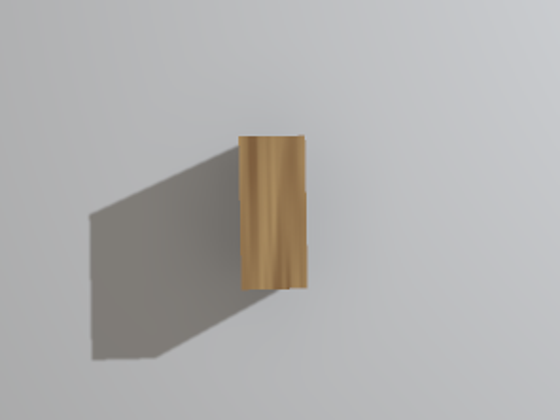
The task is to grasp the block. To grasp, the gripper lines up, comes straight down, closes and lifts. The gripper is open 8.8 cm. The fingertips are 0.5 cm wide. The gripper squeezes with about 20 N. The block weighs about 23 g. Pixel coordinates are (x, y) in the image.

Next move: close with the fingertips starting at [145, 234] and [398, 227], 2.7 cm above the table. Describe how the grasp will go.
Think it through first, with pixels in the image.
Way in: clear.
The fingers overlap it by 0.6 cm from their tips.
Width at the pads: 2.2 cm
Once gripped, the pads press on it head-on.
Weight: about 23 g
Center of mass: [271, 211], 0.7 cm horizontally from the middle of where it's gripped
The pads can hold that.
Answer: It's held firmly, and lifts cleanly.
